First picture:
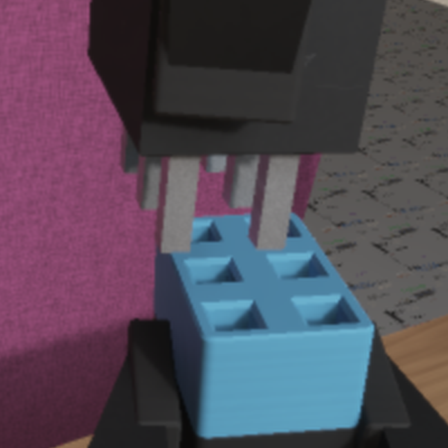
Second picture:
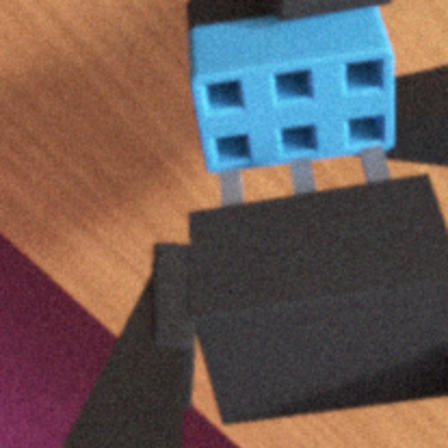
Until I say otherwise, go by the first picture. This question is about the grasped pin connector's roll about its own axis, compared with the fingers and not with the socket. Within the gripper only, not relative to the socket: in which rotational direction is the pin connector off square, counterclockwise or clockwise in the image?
Counterclockwise
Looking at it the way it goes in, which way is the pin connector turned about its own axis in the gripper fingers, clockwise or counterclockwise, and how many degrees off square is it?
13° counterclockwise
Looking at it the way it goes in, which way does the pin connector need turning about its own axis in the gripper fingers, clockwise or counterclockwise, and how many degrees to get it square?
13° clockwise
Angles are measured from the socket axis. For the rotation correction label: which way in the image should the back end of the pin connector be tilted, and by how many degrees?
Left, 3°
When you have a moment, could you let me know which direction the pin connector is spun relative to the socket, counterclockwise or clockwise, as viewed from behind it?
Counterclockwise
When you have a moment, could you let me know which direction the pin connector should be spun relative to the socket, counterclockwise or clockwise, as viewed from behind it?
Clockwise
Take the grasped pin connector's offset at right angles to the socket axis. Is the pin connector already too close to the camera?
Yes
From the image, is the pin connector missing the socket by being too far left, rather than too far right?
Yes
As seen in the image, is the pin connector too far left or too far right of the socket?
Too far left
